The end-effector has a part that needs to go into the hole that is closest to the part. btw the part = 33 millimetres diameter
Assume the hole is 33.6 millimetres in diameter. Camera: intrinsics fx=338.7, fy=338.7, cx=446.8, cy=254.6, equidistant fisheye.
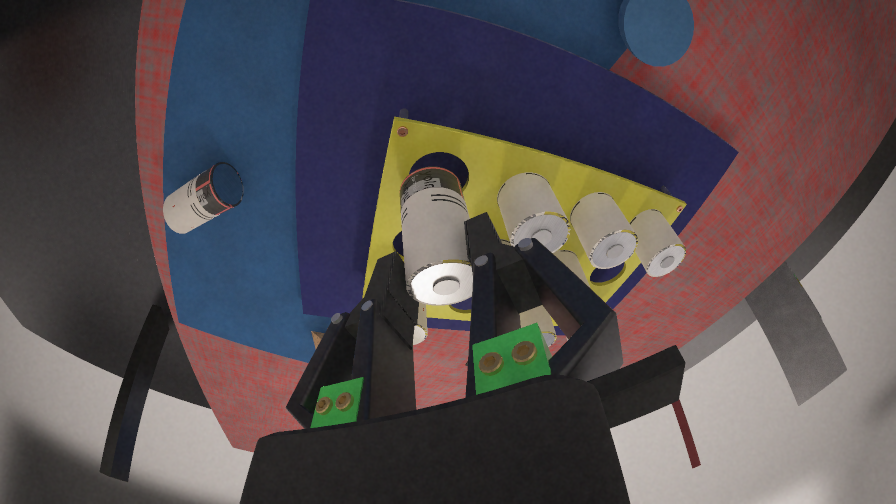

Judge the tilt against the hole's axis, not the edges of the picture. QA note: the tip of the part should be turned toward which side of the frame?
Right

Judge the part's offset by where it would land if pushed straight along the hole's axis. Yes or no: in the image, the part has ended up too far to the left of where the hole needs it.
Yes

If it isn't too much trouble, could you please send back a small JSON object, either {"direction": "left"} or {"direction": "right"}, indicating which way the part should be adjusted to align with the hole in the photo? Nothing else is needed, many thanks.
{"direction": "right"}

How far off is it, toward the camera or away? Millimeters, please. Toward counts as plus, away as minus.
-2.1 mm

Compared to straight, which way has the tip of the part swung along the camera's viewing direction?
Toward the camera

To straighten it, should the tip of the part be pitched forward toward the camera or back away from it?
The tip should be pitched back away from the camera.

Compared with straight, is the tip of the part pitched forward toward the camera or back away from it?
The tip is pitched forward toward the camera.
